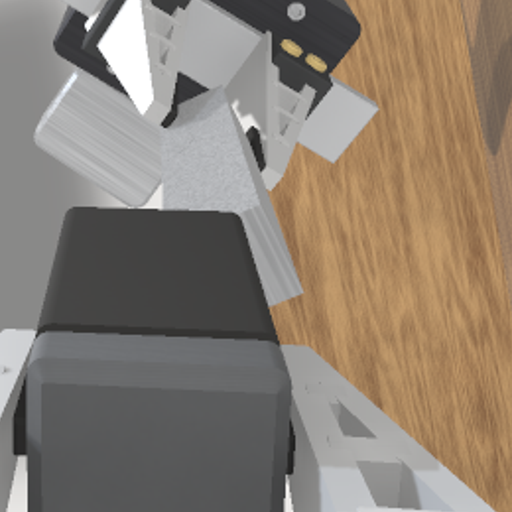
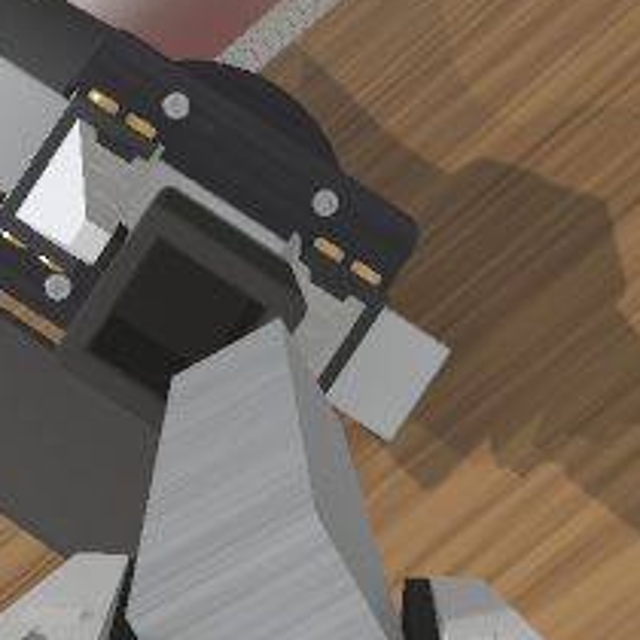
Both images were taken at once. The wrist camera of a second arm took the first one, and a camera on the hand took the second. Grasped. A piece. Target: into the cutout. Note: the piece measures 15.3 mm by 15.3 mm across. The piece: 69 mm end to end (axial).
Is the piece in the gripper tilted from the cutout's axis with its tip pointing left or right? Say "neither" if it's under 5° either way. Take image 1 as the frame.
neither

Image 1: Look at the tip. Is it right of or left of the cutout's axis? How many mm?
Right, 12.1 mm

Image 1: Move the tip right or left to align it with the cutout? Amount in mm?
Left, 12.1 mm

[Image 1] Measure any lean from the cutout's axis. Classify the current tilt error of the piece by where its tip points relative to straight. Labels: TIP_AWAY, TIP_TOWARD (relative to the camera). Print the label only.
TIP_AWAY

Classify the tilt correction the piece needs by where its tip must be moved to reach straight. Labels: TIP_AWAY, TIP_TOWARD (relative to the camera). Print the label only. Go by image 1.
TIP_TOWARD

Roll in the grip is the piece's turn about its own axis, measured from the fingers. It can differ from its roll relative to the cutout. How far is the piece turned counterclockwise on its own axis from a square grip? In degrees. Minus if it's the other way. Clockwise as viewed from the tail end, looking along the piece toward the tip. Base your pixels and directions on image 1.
32

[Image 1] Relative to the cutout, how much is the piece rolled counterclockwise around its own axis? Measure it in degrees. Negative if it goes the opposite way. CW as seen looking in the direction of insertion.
-27
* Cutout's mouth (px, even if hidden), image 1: [150, 290]
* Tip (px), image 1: [233, 269]
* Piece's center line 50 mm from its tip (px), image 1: [210, 156]
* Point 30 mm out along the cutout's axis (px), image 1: [149, 212]
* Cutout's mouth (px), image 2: [180, 331]
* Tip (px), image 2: [256, 400]
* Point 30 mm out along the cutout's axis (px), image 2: [170, 382]
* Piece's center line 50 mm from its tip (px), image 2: [266, 553]
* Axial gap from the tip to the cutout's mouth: 5.8 mm
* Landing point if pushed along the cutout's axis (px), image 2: [255, 389]
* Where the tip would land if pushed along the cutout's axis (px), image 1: [238, 287]

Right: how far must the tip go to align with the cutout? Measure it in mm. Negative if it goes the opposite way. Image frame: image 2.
-9.6

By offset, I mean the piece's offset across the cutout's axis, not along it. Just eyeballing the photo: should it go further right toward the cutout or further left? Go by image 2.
It should go further left.
